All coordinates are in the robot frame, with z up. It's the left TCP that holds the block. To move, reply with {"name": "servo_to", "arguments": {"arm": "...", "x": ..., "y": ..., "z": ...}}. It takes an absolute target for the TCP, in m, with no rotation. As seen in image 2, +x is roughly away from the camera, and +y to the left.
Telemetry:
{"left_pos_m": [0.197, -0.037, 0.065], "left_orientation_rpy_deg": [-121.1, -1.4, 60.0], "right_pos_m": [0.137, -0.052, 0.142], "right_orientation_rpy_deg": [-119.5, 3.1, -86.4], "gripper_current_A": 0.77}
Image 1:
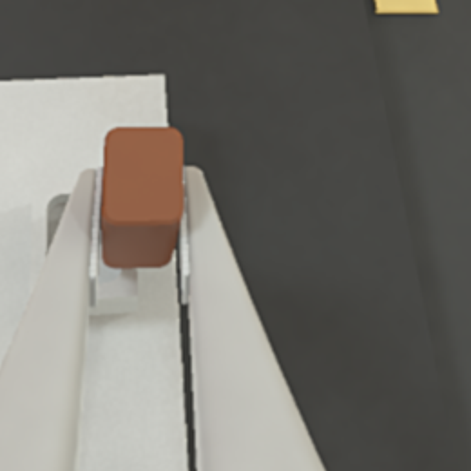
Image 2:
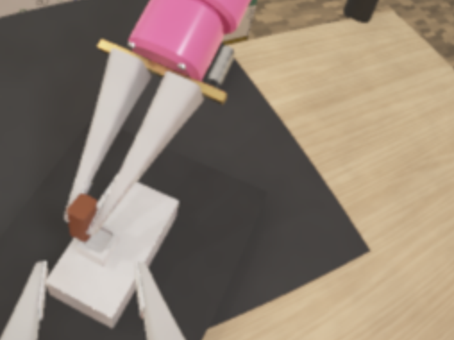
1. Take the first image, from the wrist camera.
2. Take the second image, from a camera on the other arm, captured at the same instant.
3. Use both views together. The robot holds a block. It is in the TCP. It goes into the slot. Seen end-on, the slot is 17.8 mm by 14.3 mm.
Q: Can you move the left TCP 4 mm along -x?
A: {"name": "servo_to", "arguments": {"arm": "left", "x": 0.193, "y": -0.037, "z": 0.065}}
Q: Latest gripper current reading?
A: 0.77 A
